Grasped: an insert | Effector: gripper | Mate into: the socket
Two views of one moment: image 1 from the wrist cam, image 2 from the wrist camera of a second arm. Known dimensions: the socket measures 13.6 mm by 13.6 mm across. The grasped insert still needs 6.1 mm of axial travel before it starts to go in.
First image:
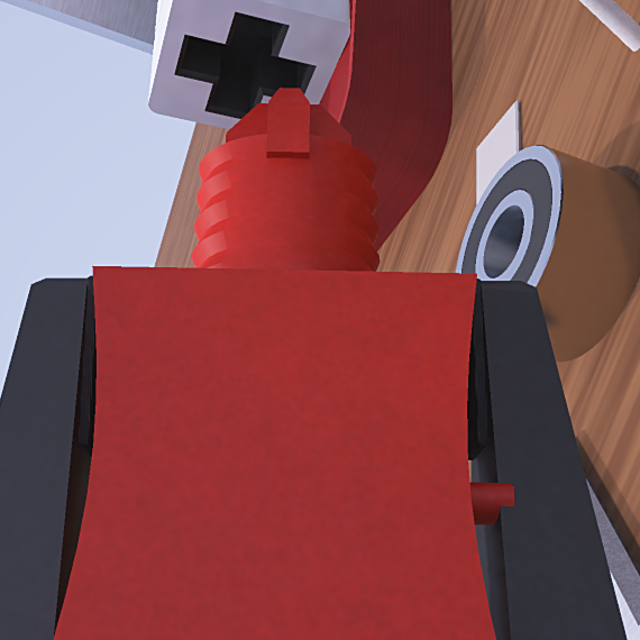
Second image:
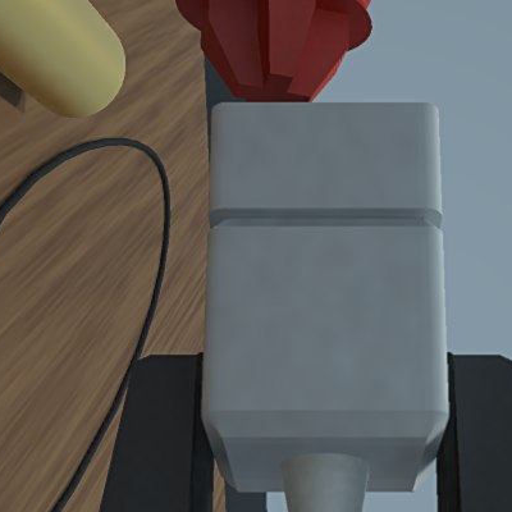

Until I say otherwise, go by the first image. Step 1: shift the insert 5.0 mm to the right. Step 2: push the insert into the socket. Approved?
Not yet. That move goes the wrong way. Twist the insert 16° clockwise, as seen from its rear end. Shift the insert 5.0 mm to the left. Then guide it straight in.
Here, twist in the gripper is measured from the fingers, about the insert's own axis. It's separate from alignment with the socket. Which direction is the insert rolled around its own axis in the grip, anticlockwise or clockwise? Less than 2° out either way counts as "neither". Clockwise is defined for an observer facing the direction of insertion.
neither
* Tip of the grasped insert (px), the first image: [289, 111]
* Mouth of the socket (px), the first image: [245, 70]
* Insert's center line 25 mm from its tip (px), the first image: [284, 303]
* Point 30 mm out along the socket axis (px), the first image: [237, 295]
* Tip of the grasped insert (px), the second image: [272, 96]
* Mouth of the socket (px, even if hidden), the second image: [325, 165]
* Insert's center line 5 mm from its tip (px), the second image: [274, 49]
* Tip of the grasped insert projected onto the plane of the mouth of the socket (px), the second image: [271, 156]
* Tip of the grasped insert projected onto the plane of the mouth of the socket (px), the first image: [289, 70]
